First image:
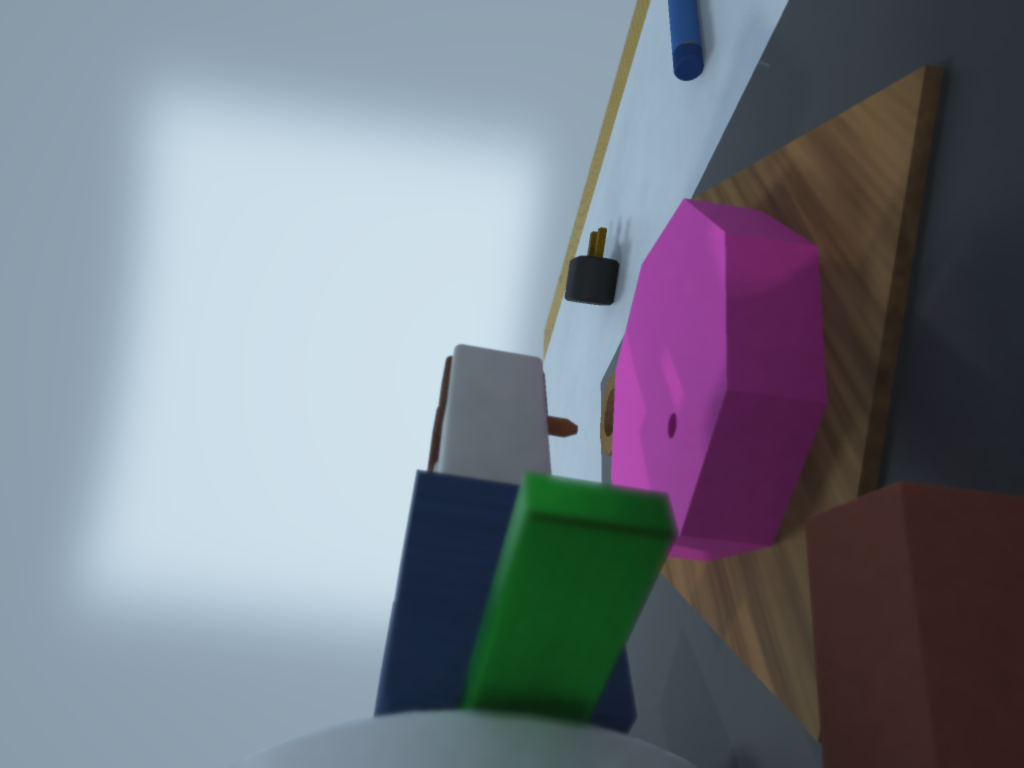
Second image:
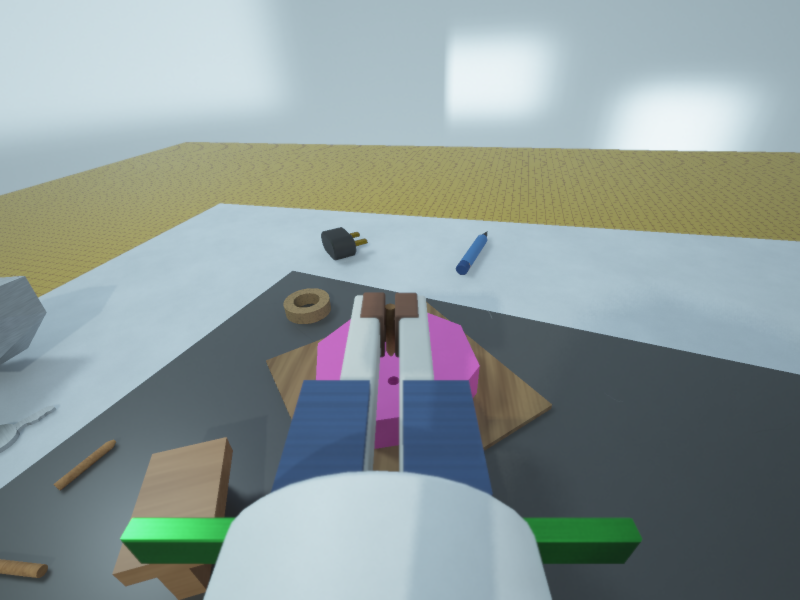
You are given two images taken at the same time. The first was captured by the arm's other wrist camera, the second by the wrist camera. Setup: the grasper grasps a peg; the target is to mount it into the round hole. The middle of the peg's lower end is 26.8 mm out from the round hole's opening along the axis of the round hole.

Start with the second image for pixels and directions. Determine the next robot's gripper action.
Tilt the peg's tail end 2 degrees left, pivoting on its tip. Move the peg 7.6 mm away from the camera. Then push it straight in.
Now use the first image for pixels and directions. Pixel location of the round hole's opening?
(672, 425)
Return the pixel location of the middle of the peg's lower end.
(577, 429)
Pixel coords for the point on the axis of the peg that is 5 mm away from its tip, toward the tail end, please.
(558, 426)
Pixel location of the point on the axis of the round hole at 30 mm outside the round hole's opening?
(562, 411)
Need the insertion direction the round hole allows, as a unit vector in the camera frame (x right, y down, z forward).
[0.99, 0.13, 0.09]
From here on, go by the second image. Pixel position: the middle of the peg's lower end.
(391, 354)
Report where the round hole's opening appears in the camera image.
(393, 380)
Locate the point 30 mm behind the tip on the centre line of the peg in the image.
(390, 308)
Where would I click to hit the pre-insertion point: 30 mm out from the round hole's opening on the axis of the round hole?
(390, 340)
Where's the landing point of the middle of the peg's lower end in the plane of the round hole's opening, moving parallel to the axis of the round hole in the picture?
(393, 390)
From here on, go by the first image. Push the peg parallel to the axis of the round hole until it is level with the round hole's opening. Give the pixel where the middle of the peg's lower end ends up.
(677, 442)
